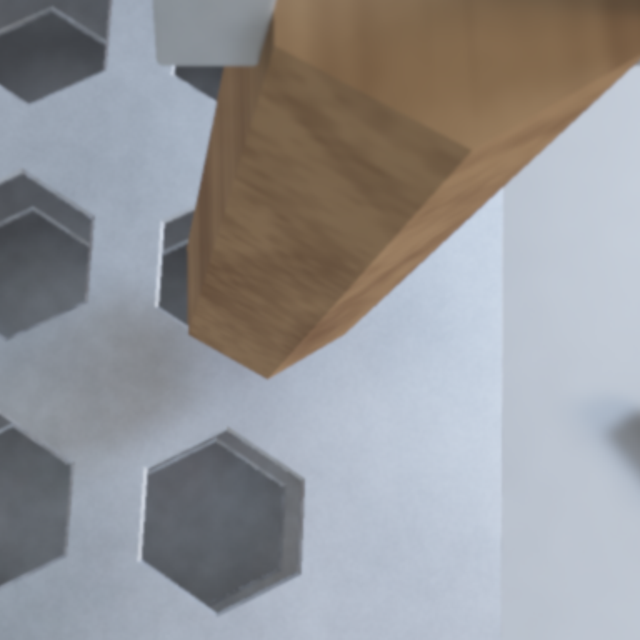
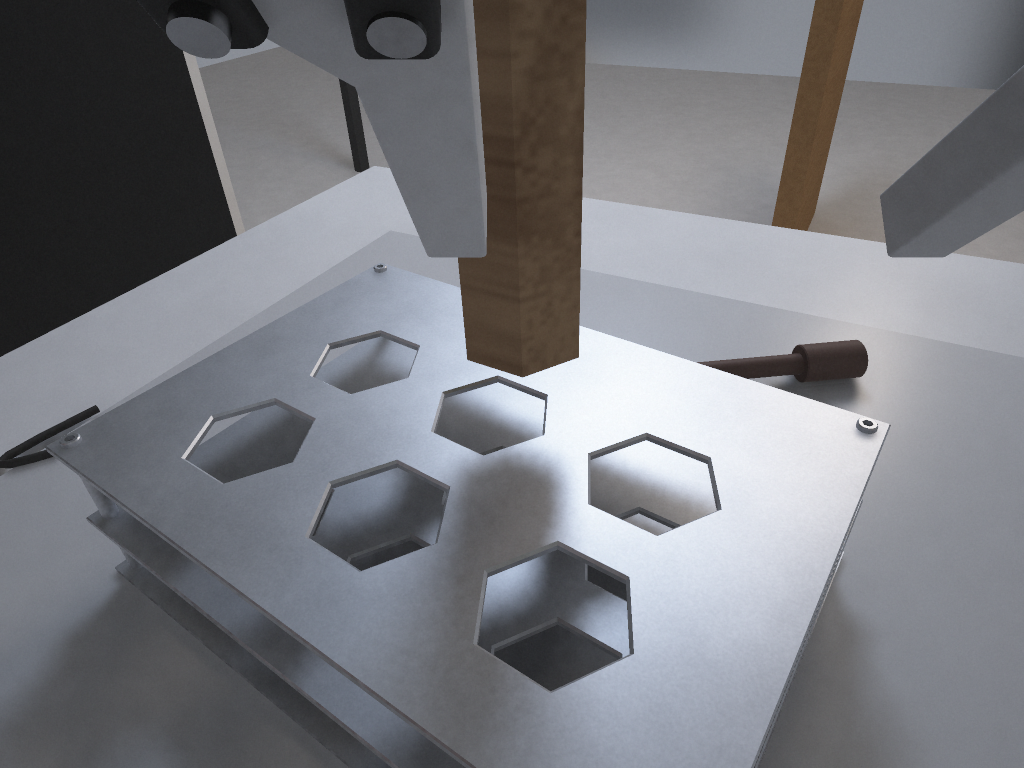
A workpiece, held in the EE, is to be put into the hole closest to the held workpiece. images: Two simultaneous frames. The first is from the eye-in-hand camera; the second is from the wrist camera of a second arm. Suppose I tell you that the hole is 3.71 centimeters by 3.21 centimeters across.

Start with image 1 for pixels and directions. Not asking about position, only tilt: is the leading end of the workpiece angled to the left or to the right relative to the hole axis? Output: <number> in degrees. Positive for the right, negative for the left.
0.0

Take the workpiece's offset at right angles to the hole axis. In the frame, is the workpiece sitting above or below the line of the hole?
Below

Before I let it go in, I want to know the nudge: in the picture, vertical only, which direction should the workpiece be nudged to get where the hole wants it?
Up

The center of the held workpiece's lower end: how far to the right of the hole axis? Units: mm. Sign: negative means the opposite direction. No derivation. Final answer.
3.1

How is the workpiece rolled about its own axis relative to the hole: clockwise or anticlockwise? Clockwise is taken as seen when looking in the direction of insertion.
anticlockwise

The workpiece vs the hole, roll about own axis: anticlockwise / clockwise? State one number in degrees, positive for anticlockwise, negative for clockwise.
4.2

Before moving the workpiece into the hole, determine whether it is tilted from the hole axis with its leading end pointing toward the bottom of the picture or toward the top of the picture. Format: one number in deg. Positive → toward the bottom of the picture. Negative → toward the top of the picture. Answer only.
0.0
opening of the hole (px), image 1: (235, 268)
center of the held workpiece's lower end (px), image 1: (265, 290)
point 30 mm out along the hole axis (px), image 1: (249, 234)
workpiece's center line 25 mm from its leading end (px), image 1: (281, 260)
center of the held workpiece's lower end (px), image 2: (523, 341)
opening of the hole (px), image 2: (491, 412)
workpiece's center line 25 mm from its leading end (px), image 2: (520, 259)
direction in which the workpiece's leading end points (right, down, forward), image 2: [0.04, 0.81, 0.58]
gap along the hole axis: 27.1 mm
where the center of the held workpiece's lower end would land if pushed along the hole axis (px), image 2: (525, 417)
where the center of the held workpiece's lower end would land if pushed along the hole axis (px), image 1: (250, 316)
